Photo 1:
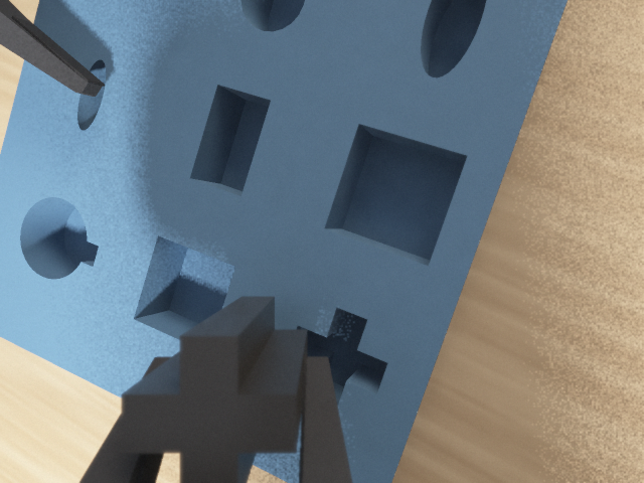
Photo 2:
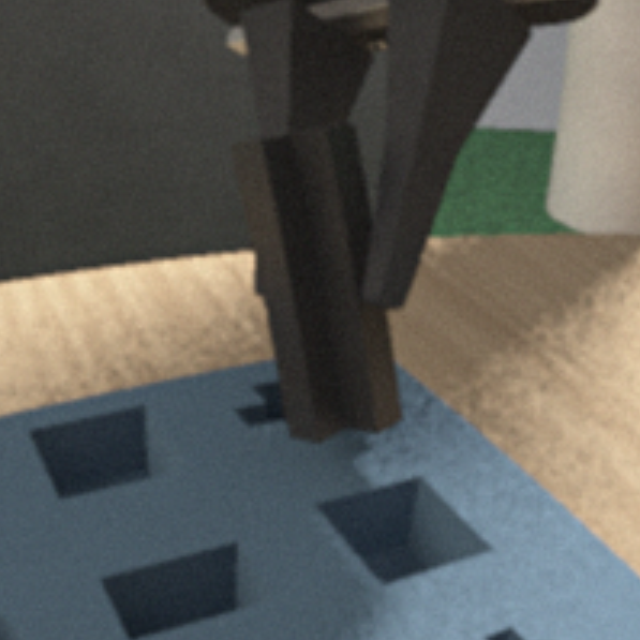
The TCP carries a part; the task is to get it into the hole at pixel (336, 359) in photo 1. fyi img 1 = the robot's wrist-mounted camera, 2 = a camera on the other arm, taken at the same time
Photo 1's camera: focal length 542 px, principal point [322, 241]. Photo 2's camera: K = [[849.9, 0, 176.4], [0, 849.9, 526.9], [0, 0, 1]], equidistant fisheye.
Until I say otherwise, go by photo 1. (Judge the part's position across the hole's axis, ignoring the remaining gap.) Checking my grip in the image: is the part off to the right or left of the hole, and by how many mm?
Left, 21.3 mm
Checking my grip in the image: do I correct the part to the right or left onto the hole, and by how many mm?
Right, 21.3 mm
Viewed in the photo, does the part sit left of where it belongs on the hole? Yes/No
Yes
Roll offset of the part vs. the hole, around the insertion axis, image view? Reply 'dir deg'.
ccw 19
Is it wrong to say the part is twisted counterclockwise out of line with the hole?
No
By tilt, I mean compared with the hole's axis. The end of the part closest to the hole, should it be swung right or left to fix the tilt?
It should be swung right.
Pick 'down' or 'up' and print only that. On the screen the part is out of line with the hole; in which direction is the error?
up
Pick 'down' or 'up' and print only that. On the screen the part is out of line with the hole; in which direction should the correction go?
down
